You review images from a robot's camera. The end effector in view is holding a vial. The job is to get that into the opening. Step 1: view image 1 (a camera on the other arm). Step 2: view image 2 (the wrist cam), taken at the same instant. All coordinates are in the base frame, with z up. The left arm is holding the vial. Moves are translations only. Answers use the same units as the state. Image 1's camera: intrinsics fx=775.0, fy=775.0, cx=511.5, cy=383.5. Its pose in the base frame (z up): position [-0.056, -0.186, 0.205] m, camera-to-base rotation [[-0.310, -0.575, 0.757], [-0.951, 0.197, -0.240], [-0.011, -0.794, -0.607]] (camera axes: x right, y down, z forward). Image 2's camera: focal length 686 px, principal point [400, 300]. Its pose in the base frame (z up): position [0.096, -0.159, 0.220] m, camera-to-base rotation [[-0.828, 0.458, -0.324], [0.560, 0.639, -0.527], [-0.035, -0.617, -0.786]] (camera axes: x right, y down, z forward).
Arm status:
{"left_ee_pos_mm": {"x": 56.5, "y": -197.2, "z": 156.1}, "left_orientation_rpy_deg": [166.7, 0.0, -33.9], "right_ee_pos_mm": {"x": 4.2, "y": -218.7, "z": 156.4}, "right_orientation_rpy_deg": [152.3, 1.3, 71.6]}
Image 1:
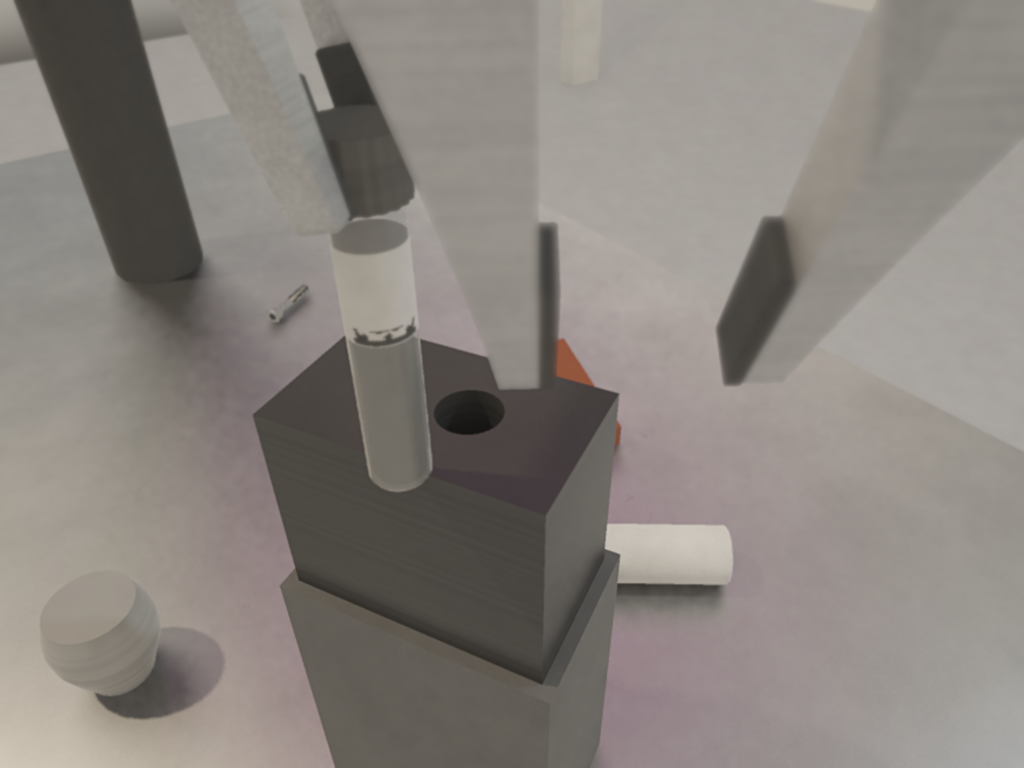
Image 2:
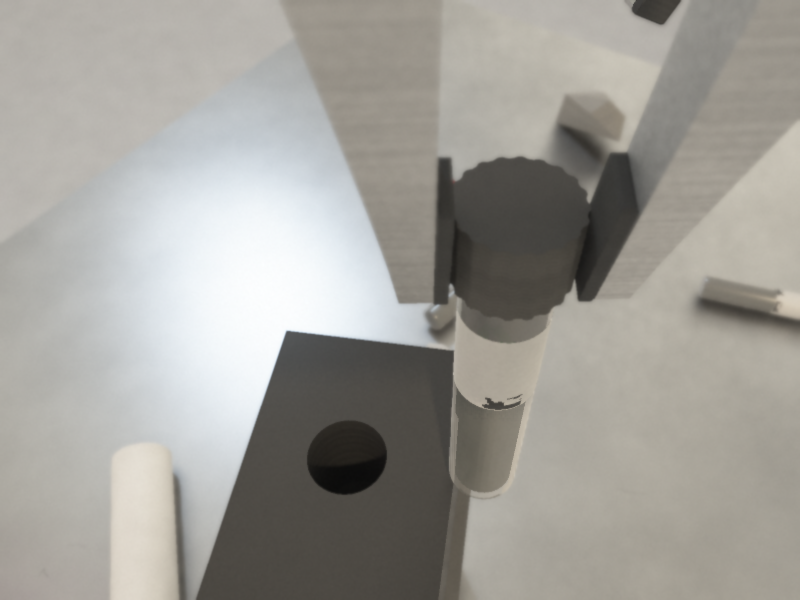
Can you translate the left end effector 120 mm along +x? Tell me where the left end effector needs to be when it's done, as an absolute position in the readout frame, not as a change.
{"x": 176.5, "y": -197.2, "z": 156.1}

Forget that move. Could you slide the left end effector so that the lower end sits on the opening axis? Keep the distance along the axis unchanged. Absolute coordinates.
{"x": 75.1, "y": -216.1, "z": 156.1}
